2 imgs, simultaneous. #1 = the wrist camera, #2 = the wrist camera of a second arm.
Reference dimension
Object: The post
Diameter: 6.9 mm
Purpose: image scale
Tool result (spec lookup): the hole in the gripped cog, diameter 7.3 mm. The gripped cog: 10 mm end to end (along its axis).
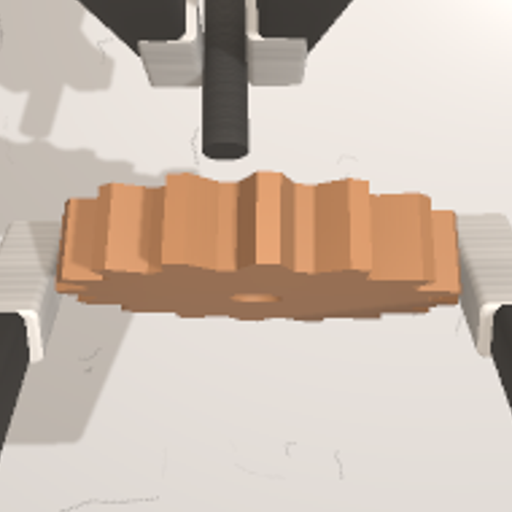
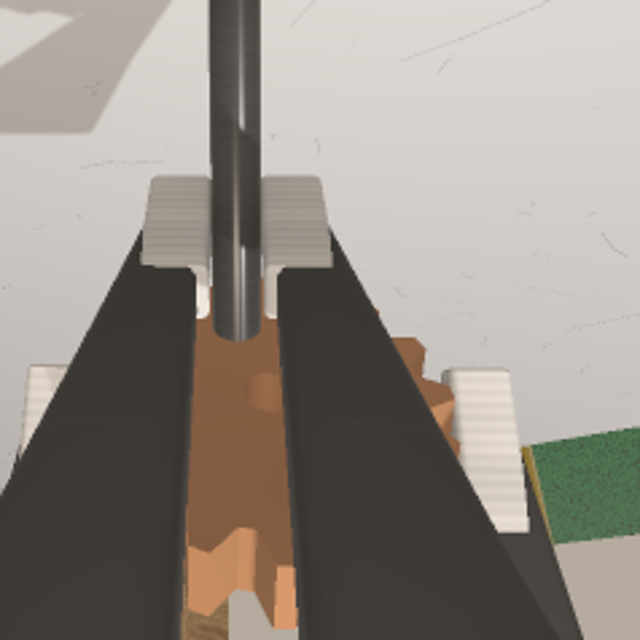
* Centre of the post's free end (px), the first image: [225, 151]
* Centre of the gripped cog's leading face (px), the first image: [257, 223]
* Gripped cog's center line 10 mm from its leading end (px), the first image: [256, 298]
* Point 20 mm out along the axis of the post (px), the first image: [225, 291]
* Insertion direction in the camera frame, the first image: [-0.01, -0.86, 0.51]
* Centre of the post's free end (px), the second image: [236, 326]
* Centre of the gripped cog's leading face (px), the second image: [268, 391]
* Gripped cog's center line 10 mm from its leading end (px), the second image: [265, 446]
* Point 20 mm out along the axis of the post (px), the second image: [238, 449]
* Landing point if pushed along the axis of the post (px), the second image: [268, 325]
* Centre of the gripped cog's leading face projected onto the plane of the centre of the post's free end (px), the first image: [256, 152]
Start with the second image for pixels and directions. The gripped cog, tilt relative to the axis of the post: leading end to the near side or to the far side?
Near side
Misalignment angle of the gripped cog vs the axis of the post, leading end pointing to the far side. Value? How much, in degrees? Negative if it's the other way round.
-6
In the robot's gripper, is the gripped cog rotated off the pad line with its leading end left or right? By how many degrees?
2° right
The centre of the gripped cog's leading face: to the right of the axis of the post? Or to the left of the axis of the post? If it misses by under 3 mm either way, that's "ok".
Right
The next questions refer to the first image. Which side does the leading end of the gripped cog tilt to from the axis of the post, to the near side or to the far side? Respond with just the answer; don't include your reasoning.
Near side
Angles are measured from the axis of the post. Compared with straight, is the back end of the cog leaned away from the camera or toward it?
Away from the camera
